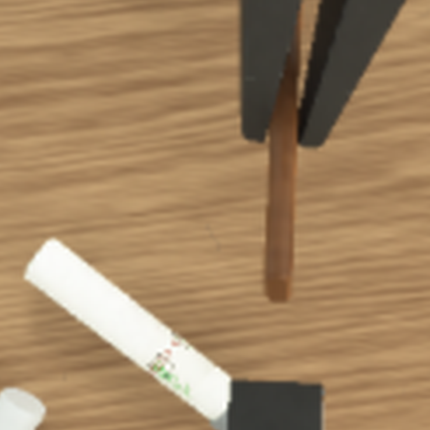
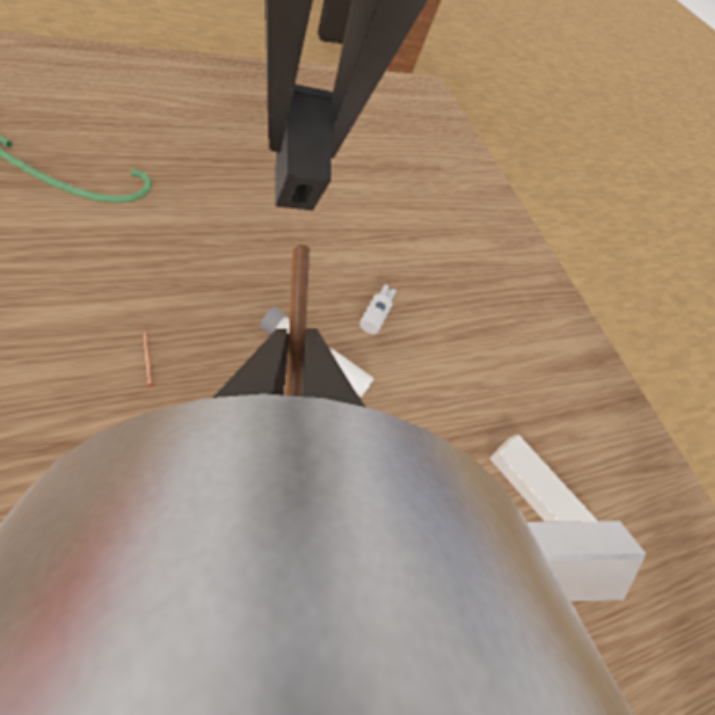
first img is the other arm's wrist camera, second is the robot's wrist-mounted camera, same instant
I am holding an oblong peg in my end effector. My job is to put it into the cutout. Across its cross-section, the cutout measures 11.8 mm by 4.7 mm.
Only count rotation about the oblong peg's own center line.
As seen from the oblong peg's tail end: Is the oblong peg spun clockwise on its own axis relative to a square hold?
yes

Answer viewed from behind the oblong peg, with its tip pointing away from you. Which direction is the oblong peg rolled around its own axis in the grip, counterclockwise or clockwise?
clockwise
